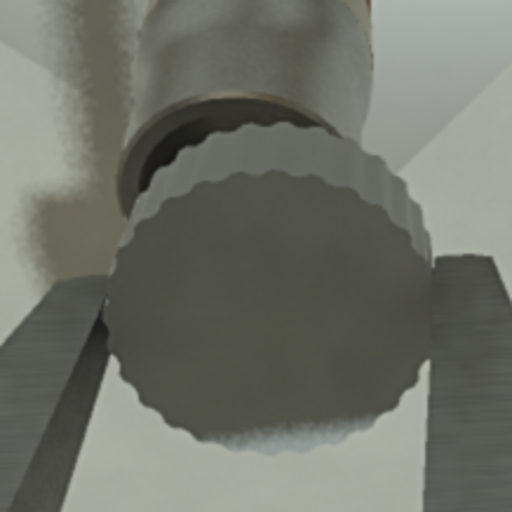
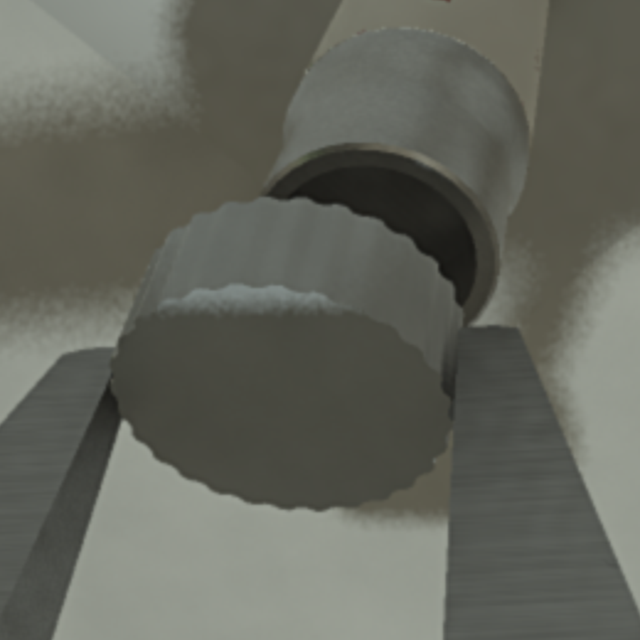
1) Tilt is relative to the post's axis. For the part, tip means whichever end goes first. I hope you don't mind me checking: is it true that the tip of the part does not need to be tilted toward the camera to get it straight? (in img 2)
Yes
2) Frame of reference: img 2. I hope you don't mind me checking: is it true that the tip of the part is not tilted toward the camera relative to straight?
No
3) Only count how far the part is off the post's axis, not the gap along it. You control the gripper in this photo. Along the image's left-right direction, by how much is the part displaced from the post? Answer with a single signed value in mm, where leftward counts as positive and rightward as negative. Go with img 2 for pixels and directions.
+5.4 mm
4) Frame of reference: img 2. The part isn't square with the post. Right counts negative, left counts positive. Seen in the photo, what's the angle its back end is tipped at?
-4°
